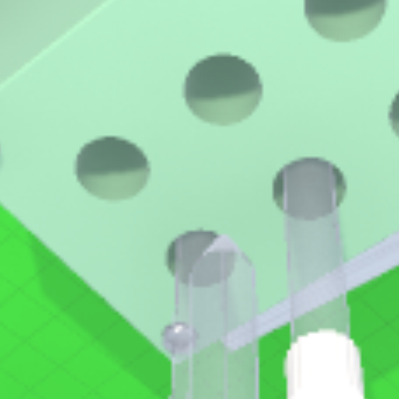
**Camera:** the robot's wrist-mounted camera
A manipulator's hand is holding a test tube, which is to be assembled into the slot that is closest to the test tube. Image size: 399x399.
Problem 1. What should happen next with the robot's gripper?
Move the test tube 1.4 mm toward the camera. Then slide it straight in.
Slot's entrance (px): (222, 90)
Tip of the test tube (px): (223, 241)
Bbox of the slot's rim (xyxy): [183, 54, 262, 125]
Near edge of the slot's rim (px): (222, 54)
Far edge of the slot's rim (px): (222, 125)
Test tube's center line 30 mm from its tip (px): (223, 390)
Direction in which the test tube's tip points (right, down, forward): [0.00, -0.72, 0.70]
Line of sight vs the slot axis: 30°
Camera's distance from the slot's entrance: 20.9 cm
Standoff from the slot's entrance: 37.2 mm
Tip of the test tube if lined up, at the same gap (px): (222, 232)
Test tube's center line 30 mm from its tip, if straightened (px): (223, 390)
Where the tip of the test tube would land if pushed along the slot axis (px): (223, 98)
